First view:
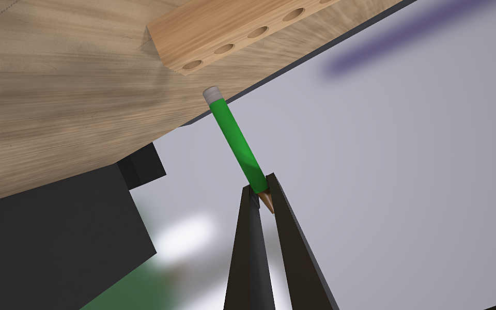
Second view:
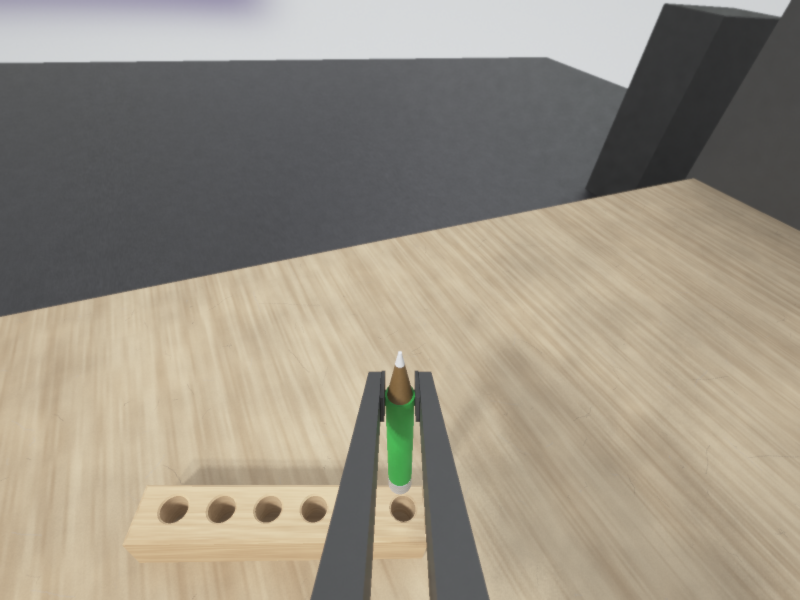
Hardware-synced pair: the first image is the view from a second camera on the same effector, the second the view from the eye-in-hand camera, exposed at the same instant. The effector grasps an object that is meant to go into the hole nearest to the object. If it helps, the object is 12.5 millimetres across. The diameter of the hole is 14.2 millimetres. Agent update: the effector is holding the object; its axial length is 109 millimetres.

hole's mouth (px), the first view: (192, 65)
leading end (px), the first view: (209, 89)
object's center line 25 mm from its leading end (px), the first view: (225, 119)
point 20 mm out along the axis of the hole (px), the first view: (203, 92)
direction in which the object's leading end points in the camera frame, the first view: [-0.46, -0.88, -0.05]
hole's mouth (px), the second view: (403, 507)
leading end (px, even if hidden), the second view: (400, 483)
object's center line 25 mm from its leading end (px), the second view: (400, 461)
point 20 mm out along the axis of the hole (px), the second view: (407, 492)
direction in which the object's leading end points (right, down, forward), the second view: [0.00, 0.74, 0.67]
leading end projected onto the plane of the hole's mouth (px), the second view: (396, 497)
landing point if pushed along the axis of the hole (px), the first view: (199, 65)

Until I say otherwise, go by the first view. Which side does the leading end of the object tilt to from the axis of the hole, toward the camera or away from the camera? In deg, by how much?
1.3° away

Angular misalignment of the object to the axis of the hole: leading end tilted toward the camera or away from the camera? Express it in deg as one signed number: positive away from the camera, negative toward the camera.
+1.3

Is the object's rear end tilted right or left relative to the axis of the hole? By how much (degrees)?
5.4° right

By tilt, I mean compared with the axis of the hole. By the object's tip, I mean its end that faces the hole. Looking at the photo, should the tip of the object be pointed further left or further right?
It should be pointed further right.

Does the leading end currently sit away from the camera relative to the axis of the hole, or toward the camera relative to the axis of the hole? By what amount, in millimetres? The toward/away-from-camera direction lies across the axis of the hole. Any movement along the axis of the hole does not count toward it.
4.6 mm away

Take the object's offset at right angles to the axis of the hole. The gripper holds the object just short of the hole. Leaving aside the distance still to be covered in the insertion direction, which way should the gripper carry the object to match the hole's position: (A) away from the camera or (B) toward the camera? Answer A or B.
B

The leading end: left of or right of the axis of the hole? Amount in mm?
4.7 mm right

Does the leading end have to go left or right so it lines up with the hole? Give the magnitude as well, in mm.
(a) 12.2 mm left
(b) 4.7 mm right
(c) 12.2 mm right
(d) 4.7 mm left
d

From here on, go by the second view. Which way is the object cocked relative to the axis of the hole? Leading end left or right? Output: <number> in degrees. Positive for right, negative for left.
+5.4

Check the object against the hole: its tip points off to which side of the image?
Right
